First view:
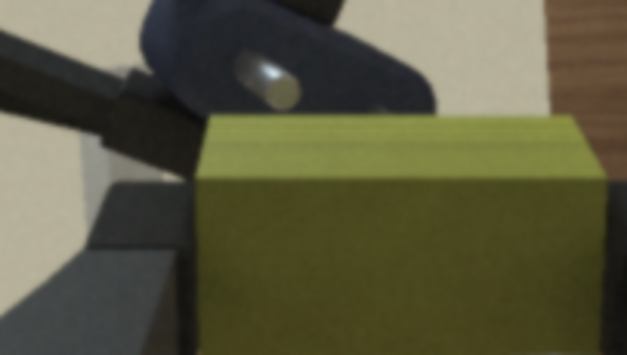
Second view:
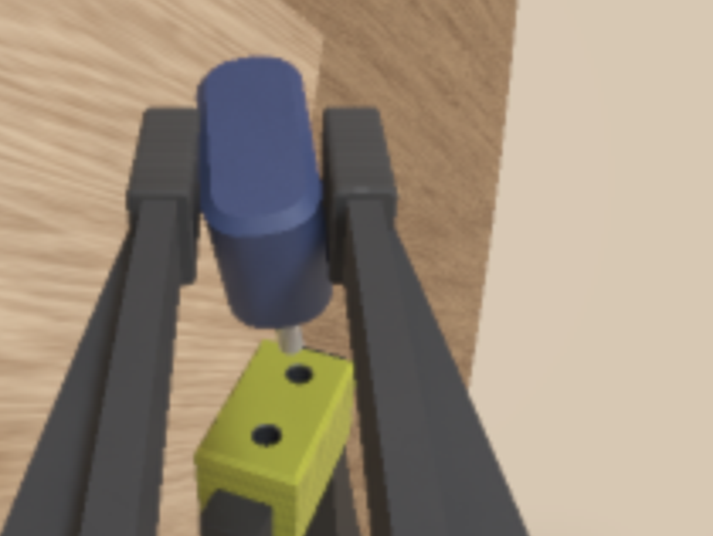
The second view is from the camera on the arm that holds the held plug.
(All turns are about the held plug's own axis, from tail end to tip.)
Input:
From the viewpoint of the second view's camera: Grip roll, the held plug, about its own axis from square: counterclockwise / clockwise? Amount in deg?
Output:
Counterclockwise, 4°
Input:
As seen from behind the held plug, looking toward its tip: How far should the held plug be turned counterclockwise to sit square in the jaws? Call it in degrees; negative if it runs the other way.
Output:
-4
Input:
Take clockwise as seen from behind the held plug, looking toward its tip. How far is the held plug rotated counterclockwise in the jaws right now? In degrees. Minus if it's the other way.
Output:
4
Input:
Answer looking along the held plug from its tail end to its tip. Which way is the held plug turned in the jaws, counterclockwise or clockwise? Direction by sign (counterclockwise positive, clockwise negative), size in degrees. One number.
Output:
4
